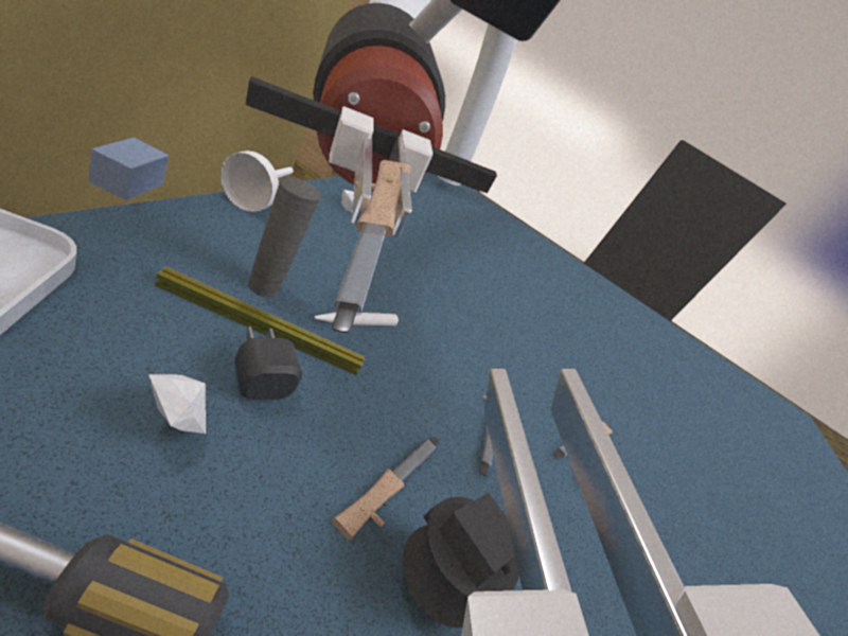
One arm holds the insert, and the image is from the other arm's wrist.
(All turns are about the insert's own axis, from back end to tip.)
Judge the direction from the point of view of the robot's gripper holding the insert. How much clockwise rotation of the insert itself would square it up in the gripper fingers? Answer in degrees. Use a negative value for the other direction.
-17

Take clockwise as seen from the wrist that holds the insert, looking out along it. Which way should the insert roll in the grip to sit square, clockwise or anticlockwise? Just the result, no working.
Anticlockwise

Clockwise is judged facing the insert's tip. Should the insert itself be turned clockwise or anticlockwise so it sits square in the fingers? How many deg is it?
Clockwise, 17 degrees
